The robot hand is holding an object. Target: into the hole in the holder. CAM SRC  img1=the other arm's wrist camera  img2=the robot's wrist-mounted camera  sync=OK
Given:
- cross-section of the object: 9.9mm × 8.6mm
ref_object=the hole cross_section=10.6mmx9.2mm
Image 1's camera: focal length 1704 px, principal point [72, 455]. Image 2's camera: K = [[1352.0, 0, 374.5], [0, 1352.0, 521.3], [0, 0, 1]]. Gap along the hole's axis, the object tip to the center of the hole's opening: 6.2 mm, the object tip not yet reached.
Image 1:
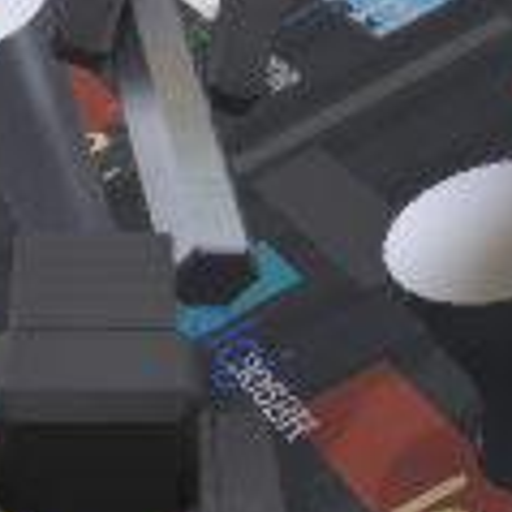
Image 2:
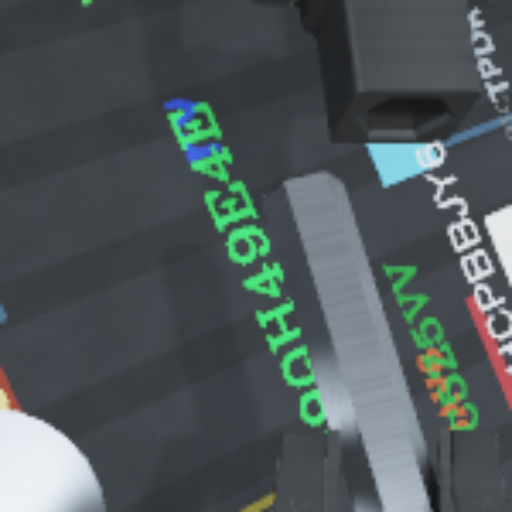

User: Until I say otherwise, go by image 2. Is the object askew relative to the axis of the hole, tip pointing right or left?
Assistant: left
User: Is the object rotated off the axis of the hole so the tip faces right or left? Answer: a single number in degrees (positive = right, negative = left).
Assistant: -9
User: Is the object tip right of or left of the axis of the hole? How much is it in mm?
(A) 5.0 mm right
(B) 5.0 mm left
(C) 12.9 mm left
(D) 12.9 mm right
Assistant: C
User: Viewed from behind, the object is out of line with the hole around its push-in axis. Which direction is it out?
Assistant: Counterclockwise
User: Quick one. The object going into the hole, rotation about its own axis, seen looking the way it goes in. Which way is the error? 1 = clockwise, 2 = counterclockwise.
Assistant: 2
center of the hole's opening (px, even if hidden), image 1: [93, 286]
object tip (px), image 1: [215, 280]
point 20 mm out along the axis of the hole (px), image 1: [93, 158]
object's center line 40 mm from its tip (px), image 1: [147, 37]
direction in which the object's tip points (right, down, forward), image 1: [0.14, 0.76, -0.64]
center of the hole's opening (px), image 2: [404, 118]
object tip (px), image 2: [301, 187]
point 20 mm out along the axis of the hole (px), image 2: [428, 284]
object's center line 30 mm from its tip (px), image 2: [375, 430]
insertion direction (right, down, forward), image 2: [-0.13, -0.98, 0.14]
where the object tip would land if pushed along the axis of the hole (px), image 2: [294, 137]
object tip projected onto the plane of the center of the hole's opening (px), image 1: [218, 322]
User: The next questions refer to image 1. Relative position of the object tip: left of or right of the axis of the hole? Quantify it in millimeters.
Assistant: right, 11.8 mm
